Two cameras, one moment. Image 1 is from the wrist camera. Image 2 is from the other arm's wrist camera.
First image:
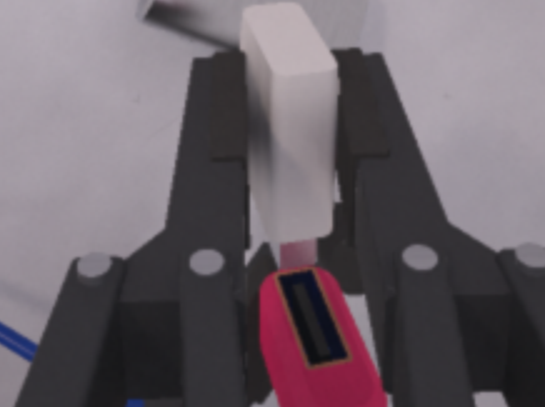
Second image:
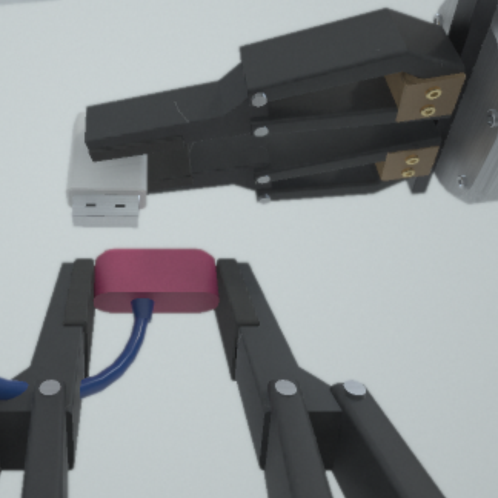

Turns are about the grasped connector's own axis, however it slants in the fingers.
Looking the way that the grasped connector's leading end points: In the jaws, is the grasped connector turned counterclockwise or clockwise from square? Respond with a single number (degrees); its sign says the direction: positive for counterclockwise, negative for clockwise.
13
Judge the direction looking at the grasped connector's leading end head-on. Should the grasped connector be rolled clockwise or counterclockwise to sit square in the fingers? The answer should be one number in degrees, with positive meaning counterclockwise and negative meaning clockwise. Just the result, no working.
13
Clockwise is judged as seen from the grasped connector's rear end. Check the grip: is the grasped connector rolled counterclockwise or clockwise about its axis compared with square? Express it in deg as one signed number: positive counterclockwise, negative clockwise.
13
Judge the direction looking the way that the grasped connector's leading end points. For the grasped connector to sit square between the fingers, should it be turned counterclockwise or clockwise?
Clockwise
